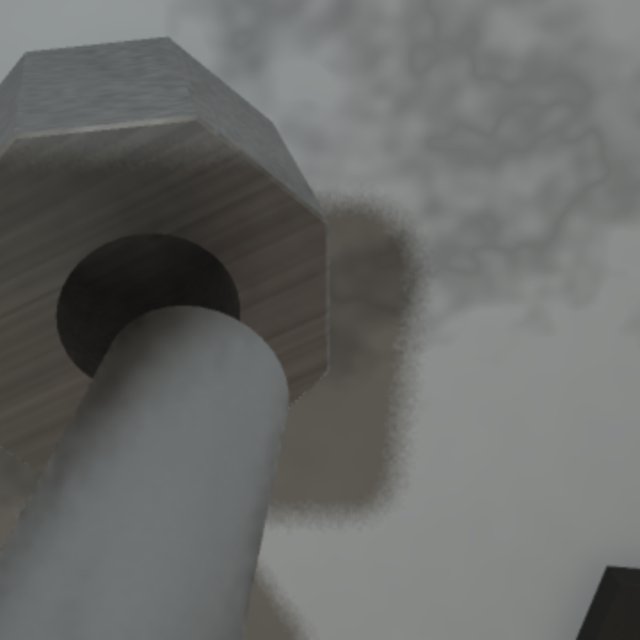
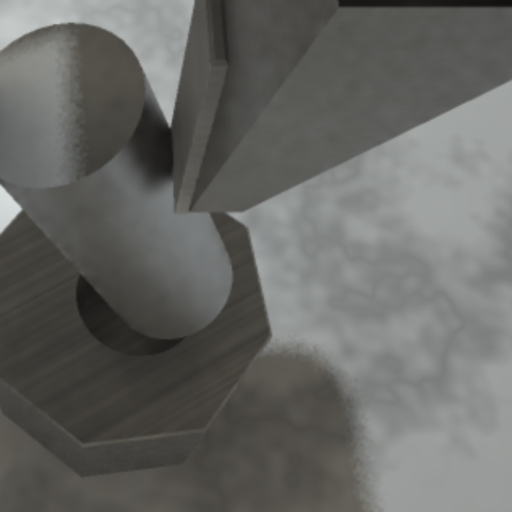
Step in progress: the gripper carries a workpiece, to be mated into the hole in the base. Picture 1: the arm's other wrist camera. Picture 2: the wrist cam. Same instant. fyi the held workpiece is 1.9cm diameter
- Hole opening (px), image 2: (138, 294)
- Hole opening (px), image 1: (148, 316)
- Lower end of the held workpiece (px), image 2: (169, 277)
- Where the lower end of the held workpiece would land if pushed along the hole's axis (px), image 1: (181, 328)
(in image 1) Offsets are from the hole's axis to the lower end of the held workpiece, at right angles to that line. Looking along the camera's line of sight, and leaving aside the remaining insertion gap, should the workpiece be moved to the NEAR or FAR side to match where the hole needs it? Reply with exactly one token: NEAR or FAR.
NEAR
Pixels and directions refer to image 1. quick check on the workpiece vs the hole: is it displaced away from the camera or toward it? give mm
away from the camera, 2 mm
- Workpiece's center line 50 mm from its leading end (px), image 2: (67, 123)
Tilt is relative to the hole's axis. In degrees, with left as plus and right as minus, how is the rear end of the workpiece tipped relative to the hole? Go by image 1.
+17°
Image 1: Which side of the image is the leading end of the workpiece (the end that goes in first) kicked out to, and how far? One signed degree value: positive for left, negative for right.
-17°
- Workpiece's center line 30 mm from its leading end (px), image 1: (118, 597)
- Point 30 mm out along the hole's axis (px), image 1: (173, 492)
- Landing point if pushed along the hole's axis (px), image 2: (162, 302)
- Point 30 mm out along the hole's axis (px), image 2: (152, 223)
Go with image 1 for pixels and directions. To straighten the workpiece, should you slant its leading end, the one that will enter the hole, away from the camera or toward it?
toward
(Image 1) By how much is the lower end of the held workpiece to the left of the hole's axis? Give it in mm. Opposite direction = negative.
-3
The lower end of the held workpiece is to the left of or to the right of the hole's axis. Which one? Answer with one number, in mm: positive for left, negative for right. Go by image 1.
-3
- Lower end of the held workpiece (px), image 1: (193, 389)
